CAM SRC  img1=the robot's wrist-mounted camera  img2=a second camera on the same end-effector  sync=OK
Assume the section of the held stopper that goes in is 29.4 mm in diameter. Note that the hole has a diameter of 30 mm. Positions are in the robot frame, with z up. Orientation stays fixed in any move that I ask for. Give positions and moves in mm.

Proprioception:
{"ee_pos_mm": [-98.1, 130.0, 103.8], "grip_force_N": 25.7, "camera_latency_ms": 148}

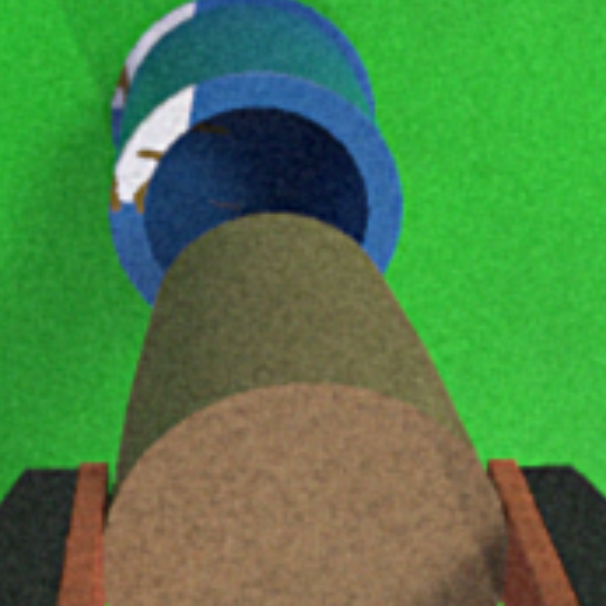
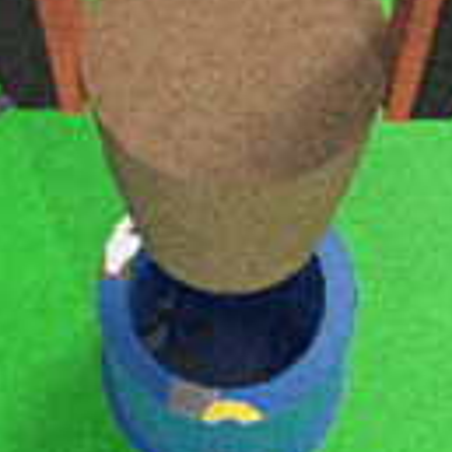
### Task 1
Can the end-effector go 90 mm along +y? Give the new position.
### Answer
[-98.1, 220.0, 103.8]
